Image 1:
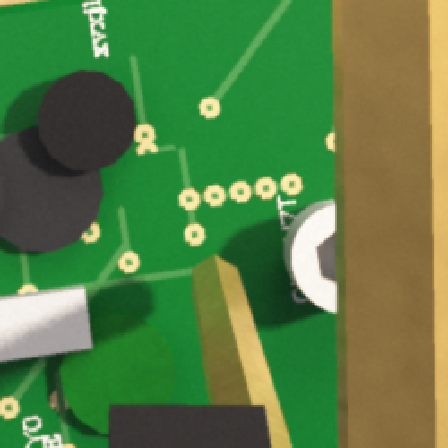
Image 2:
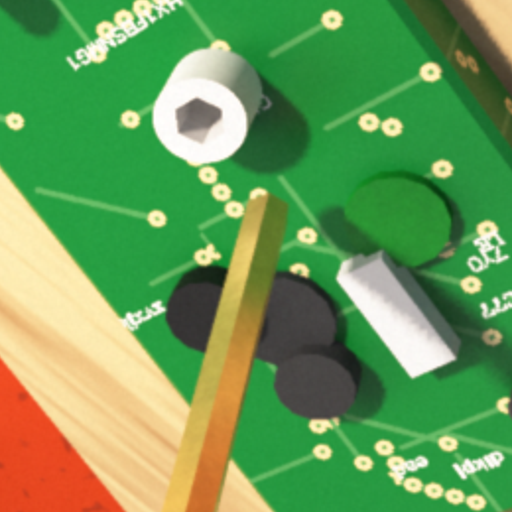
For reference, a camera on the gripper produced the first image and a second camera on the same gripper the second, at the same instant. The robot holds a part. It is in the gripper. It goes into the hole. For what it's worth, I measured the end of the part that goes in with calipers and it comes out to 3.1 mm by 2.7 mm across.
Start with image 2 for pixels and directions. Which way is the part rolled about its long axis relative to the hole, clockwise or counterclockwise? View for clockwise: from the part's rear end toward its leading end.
clockwise
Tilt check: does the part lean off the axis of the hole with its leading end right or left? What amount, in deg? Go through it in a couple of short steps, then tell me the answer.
Leading end at (268, 211)
30 mm back along its center line: (201, 465)
If it were straight, that would be at (153, 470)
The difference has a component of 40.9 px right
At about 18.23 px/mm, that's 40.9 / 18.23 = 2.2 mm
Its rear end leans asin(2.2 / 30) = 4° that way, so its leading end points left
Answer: left, 4°
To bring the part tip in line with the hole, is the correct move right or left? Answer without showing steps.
left
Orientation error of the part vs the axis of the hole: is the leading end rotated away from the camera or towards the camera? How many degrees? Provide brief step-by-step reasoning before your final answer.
If it were straight, the part would be seen about 32° from end-on
It's seen about 29° from end-on
Its rear end leans 32 - 29 = 3° towards the camera, so its leading end points away from the camera
Answer: away, 3°
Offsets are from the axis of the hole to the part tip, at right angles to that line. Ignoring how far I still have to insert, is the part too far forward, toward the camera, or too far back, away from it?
It's too far back.
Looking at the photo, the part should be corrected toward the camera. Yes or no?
Yes
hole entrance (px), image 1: (345, 258)
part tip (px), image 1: (214, 280)
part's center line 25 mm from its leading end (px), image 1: (239, 389)
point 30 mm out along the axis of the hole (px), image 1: (439, 322)
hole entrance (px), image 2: (199, 121)
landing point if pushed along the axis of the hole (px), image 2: (268, 209)
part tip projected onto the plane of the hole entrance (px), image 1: (214, 280)
